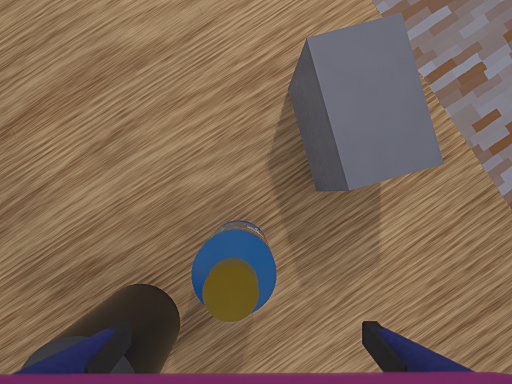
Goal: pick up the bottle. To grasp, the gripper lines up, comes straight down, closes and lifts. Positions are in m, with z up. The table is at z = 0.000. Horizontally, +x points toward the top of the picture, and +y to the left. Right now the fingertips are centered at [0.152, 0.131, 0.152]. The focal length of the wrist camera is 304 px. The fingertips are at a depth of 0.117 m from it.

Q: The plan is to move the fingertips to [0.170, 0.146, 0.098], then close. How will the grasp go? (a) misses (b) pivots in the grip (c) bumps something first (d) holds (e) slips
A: e

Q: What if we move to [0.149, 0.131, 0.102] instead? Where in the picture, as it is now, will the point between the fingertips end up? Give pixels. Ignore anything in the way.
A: [248, 297]

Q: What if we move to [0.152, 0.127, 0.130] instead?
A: [256, 311]

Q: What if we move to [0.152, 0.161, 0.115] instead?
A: [188, 301]

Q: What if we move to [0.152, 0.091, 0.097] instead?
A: [318, 287]
